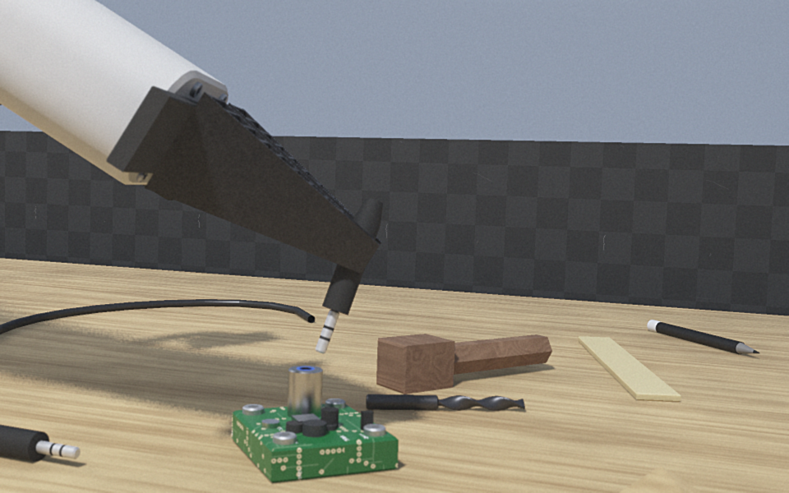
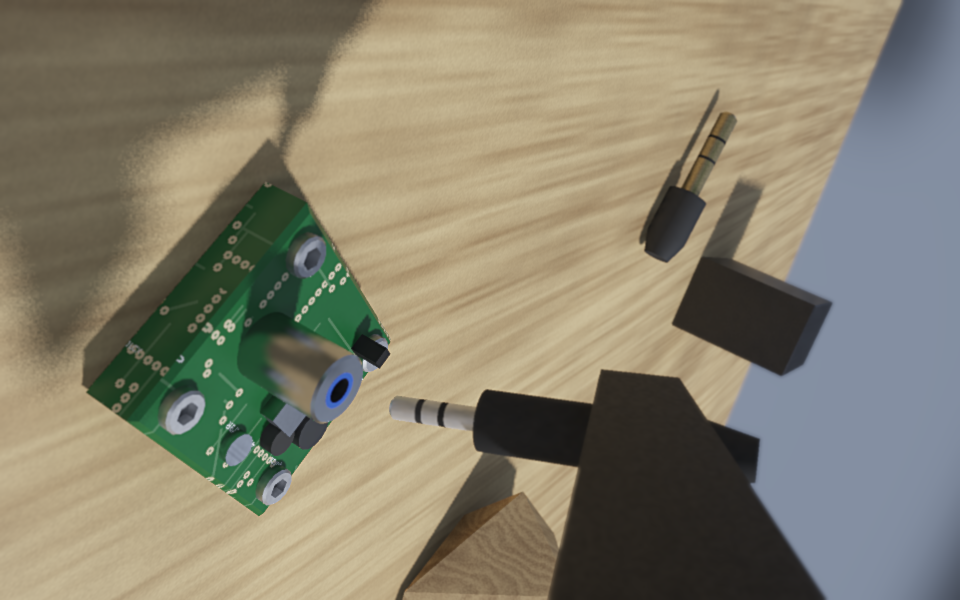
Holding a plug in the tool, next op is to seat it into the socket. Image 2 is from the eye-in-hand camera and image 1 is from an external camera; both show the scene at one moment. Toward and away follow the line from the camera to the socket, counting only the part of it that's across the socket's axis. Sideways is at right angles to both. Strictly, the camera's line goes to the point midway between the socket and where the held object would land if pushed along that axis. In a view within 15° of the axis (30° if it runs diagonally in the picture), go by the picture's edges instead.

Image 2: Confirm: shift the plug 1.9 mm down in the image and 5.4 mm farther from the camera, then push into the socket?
Not yet. That move goes the wrong way. Tilt the plug's back end 20.5° down in the image, pivoting on its tip. Move the plug 1.9 mm down in the image and 5.4 mm closer to the camera. Then guide it straight in.
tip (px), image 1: [319, 352]
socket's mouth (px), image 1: [305, 368]
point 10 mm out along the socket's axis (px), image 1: [306, 337]
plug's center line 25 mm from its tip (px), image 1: [346, 278]
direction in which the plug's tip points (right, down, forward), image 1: [-0.33, 0.94, -0.11]
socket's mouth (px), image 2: [339, 390]
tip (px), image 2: [392, 407]
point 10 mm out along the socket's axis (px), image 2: [393, 423]
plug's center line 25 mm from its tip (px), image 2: [558, 431]
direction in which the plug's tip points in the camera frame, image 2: [-0.94, -0.10, 0.31]
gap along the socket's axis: 6.0 mm
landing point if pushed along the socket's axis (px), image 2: [361, 388]
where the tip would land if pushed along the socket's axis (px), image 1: [319, 371]
